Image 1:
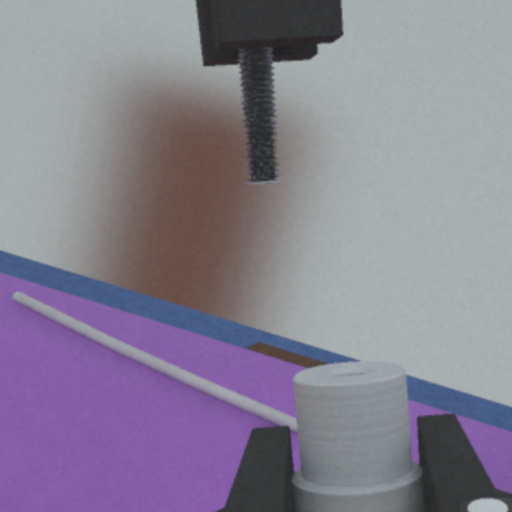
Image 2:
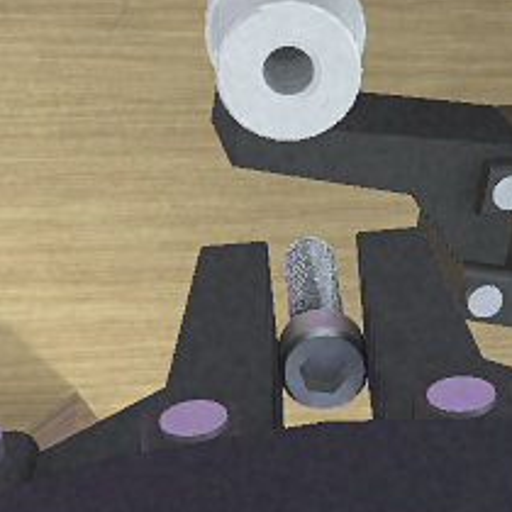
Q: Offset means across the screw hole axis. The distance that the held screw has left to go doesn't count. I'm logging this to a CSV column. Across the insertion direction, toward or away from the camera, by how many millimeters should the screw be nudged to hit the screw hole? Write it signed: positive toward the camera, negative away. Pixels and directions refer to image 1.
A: -3
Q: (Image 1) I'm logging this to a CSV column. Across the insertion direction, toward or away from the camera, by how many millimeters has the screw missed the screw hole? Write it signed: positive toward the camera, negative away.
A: 3
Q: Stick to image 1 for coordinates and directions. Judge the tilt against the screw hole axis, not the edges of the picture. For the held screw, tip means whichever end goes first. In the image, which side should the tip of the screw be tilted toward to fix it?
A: Right
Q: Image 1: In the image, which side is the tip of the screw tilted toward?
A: Left
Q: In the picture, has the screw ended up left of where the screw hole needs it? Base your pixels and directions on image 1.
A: Yes
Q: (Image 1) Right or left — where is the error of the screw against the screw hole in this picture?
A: Left
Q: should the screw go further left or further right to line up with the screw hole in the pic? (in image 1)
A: further right
